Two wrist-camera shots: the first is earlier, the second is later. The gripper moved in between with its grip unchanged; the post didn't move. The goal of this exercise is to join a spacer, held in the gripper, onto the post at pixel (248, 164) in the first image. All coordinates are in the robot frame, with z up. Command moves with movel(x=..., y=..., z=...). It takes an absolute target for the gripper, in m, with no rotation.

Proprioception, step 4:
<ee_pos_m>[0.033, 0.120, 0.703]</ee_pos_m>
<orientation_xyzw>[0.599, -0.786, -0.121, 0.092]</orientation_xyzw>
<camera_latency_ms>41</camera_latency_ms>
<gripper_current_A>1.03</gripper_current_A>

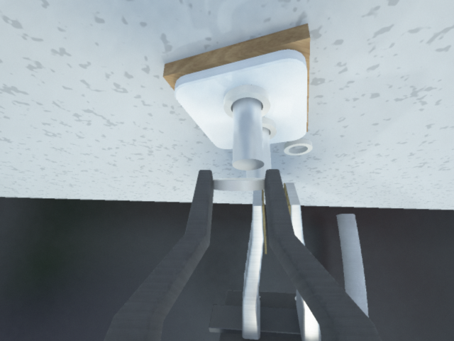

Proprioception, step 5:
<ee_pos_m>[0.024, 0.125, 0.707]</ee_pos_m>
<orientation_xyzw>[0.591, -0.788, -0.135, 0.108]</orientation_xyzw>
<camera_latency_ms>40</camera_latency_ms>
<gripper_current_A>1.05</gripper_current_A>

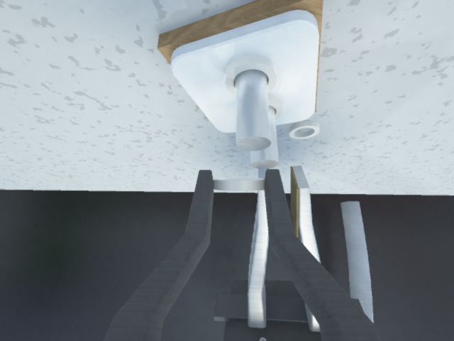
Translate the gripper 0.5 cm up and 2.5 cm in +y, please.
movel(x=0.024, y=0.150, z=0.712)
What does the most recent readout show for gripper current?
1.05 A
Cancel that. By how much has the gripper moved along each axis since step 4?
[-0.009, 0.005, 0.004]
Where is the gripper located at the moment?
[0.024, 0.125, 0.707]
